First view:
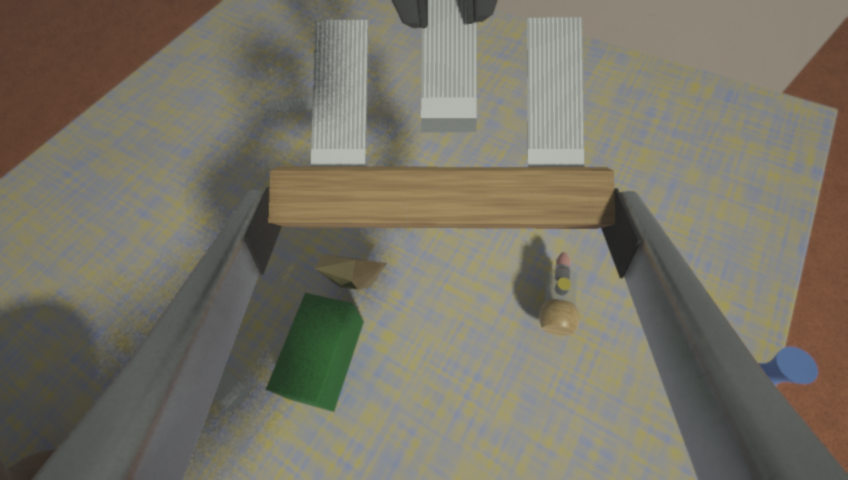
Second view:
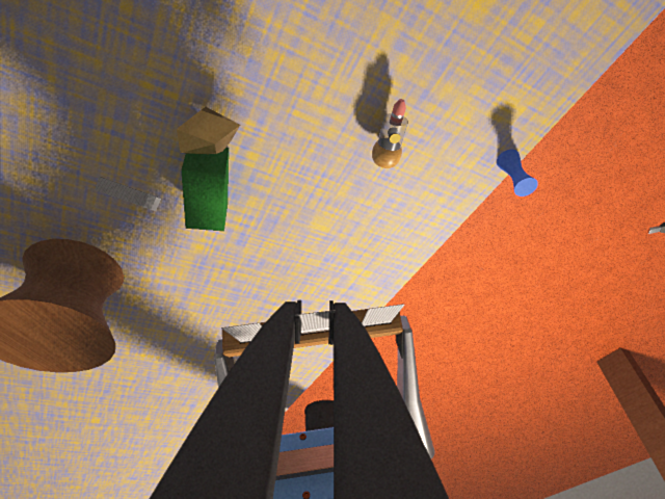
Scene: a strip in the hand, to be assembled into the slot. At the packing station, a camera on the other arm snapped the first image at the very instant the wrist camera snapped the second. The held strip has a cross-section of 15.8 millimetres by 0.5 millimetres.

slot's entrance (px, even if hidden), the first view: [445, 169]
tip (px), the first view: [448, 132]
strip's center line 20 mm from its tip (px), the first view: [449, 64]
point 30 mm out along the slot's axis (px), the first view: [446, 68]
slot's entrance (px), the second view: [316, 331]
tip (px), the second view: [317, 331]
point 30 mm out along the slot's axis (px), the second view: [314, 321]
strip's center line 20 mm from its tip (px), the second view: [316, 324]
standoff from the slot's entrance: 10.6 mm
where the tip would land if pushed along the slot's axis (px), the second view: [317, 334]
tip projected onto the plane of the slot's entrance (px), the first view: [448, 168]
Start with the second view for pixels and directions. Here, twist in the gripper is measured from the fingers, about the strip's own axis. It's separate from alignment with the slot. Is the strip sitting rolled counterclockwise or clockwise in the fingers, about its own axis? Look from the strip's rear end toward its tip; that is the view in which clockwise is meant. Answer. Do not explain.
counterclockwise
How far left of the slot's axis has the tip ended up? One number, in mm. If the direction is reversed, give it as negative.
-0.9
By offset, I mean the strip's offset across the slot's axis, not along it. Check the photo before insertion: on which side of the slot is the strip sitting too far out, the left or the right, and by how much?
The right, 0.9 mm
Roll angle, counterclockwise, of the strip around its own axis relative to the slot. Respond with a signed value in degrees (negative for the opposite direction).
-0.3
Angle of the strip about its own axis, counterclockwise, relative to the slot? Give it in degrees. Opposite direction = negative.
-0.3
